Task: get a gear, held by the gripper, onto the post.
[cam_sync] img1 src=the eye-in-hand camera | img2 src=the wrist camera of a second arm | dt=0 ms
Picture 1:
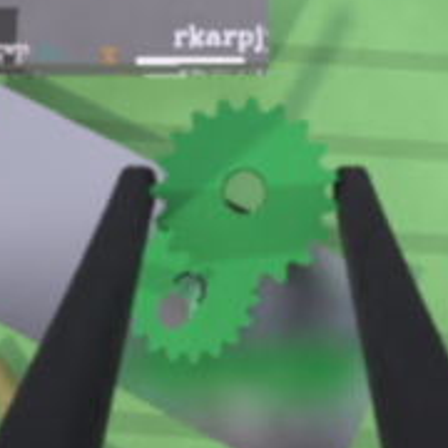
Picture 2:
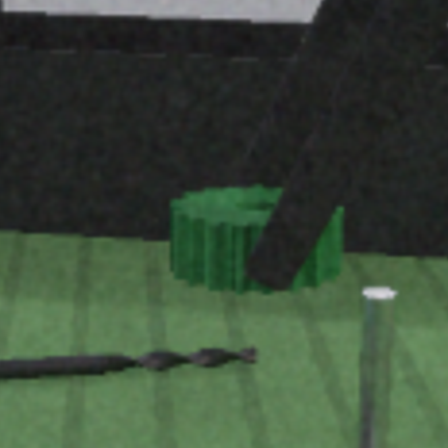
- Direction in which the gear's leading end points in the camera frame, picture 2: [-0.01, 0.94, 0.35]
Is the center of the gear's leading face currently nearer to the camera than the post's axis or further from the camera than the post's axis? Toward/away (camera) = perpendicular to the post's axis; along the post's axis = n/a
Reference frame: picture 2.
Further
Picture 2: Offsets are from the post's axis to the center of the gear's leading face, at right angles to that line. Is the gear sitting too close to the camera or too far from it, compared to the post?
Too far
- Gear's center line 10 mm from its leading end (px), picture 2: [255, 220]
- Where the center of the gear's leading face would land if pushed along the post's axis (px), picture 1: [244, 192]
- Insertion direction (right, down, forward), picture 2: [-0.01, 0.94, 0.35]
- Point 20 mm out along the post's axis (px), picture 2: [383, 189]
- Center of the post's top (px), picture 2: [378, 293]
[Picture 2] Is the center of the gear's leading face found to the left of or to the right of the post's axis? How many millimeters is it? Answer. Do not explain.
Left, 23.6 mm
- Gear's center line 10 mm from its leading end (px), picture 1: [244, 191]
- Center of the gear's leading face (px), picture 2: [255, 270]
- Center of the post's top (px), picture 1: [173, 311]
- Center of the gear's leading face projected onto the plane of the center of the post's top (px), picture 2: [255, 277]
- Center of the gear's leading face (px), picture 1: [244, 192]
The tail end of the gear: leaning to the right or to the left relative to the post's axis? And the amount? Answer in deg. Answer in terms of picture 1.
0°
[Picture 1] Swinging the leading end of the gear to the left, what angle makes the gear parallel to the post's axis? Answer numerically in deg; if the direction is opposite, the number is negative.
0
